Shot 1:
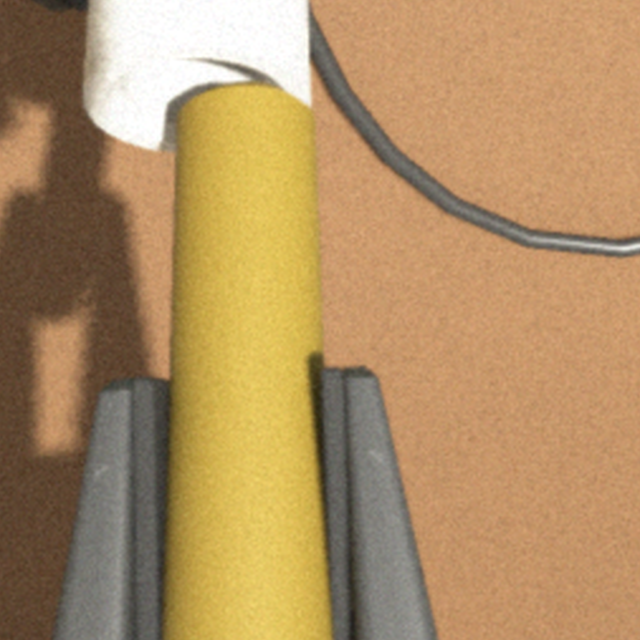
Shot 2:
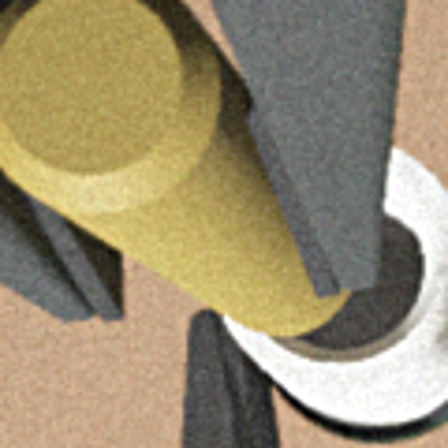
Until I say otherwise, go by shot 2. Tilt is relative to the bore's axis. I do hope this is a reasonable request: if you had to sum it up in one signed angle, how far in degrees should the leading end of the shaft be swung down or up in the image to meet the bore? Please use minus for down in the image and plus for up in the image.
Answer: -3°

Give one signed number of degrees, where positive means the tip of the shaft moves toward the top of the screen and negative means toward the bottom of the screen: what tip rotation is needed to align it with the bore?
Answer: -3

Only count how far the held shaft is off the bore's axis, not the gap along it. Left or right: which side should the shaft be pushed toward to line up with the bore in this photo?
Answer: right
